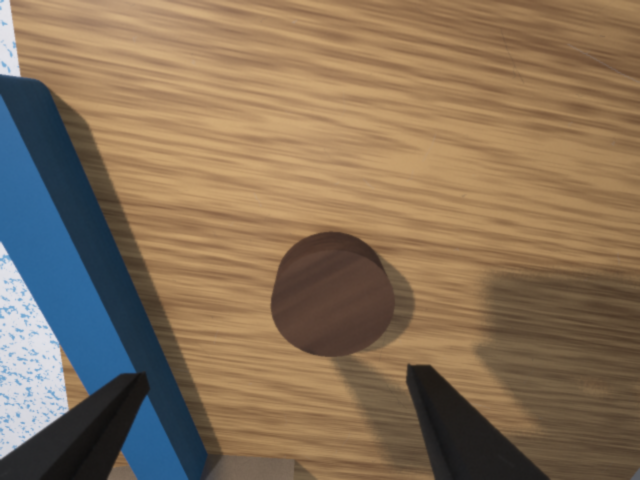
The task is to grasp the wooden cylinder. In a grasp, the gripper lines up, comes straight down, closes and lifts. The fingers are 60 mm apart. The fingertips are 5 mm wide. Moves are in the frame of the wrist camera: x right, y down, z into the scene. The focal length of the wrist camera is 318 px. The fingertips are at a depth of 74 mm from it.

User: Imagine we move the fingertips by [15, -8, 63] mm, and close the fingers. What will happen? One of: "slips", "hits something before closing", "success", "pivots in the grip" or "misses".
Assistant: success
